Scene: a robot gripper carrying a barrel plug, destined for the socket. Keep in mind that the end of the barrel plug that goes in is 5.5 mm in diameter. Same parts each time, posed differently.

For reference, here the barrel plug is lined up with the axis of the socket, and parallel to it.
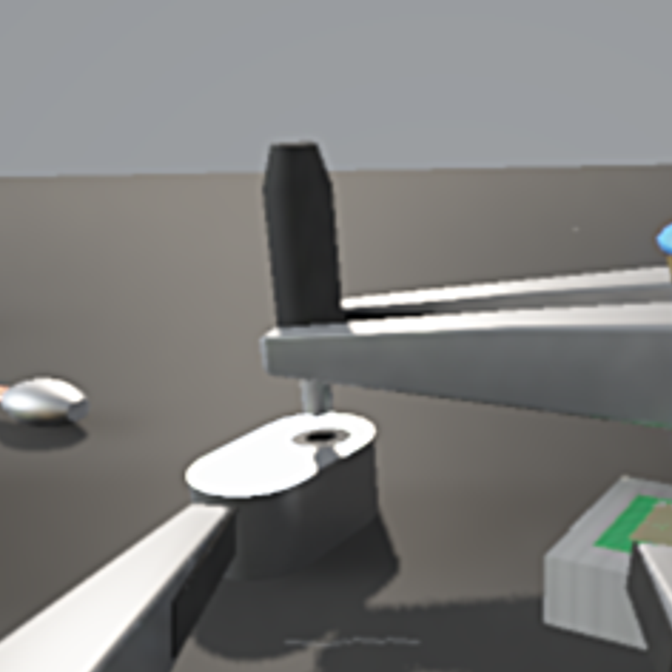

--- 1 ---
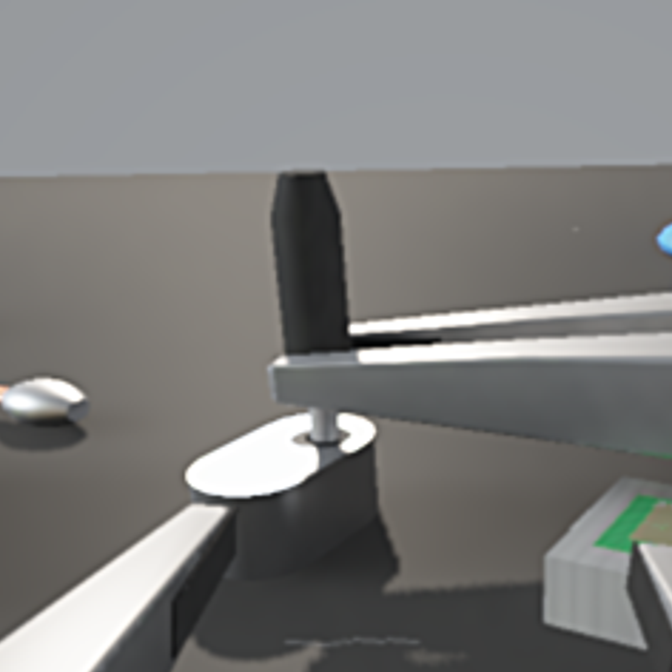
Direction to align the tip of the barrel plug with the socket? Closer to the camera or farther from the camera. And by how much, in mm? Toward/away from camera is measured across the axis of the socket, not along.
2.3 mm farther
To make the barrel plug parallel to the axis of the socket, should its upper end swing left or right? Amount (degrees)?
0 degrees
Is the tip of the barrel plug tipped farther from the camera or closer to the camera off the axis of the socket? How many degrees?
0 degrees
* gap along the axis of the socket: 0.1 mm

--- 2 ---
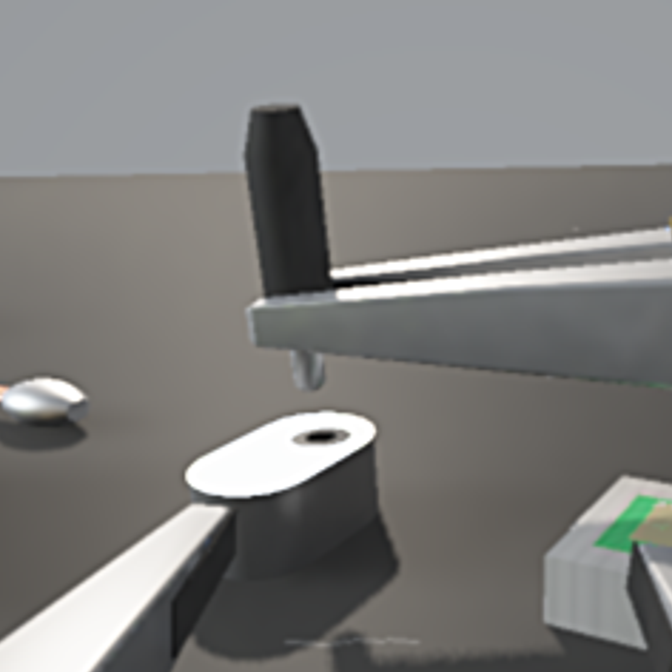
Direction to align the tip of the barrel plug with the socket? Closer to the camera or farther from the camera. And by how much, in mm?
2.8 mm farther
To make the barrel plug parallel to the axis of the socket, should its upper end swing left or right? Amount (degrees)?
2 degrees right
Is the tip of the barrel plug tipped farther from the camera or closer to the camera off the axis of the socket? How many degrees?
5 degrees farther
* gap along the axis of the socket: 10.7 mm

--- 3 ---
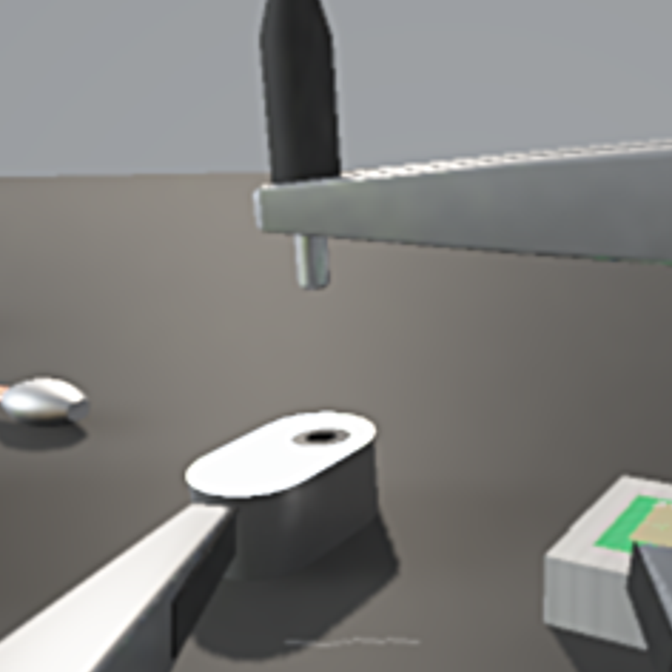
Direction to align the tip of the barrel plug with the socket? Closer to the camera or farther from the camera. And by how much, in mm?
0.4 mm farther
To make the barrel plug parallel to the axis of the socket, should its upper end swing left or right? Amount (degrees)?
1 degree left
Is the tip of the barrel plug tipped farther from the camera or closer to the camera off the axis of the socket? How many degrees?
3 degrees closer
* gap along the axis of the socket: 27.8 mm
